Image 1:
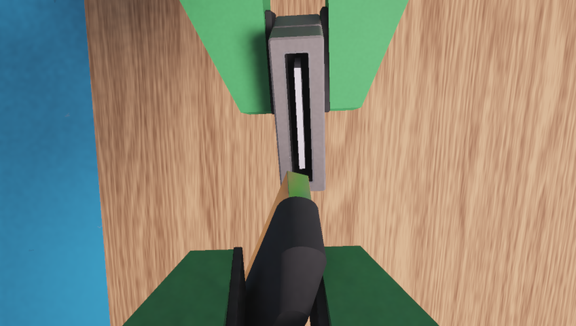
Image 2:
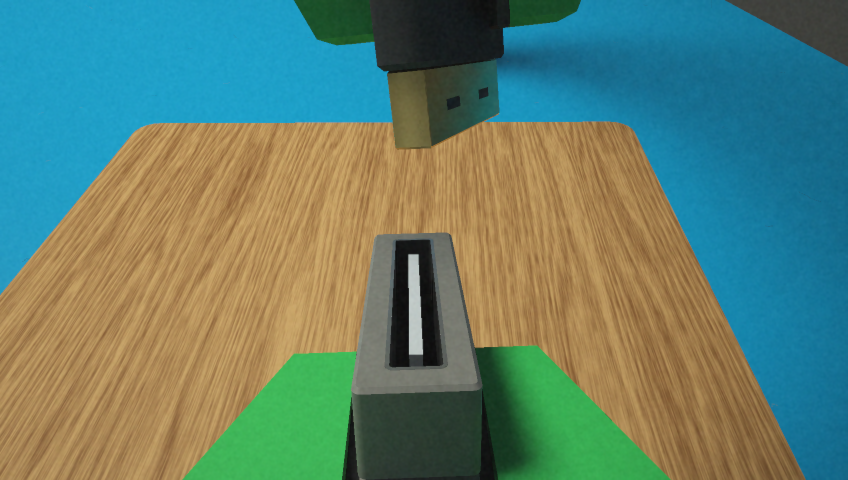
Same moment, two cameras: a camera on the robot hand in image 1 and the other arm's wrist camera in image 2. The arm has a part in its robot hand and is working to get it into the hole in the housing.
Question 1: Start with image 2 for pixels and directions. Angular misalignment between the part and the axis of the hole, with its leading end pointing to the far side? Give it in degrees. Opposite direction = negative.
-3.4
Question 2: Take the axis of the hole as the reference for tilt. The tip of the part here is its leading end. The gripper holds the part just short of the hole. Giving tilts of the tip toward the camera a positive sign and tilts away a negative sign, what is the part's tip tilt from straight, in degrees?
+3.4°
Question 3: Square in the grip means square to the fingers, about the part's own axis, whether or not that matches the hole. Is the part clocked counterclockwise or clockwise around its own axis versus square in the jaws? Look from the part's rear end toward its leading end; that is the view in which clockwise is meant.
Clockwise
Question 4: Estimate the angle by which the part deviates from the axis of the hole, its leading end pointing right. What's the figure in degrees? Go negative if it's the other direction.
4.6
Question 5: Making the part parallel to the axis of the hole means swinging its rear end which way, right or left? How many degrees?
Right, 4.6°
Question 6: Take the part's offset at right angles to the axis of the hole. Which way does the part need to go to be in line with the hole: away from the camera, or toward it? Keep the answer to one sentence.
It needs to go toward the camera.
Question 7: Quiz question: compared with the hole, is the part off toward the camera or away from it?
Away from it
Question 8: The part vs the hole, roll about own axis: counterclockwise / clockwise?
Clockwise
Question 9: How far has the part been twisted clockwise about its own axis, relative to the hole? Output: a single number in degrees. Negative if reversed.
22.3
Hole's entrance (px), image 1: (299,123)
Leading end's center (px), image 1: (273,228)
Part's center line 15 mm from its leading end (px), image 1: (274,288)
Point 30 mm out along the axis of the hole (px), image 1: (297,208)
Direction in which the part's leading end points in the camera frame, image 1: [-0.04, -0.57, 0.82]
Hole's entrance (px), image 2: (414,289)
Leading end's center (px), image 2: (456,129)
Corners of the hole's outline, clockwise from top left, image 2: (395,240), (430,239), (443,366), (389,367)
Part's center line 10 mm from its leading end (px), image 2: (449,49)
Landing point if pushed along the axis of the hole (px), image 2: (456,234)
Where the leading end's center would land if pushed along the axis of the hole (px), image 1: (277,188)
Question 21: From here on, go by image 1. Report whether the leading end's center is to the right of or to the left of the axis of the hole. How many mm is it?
Left, 3.9 mm
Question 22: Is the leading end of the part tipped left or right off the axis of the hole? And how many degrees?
Left, 4.9°
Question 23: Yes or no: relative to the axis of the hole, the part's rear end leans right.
Yes
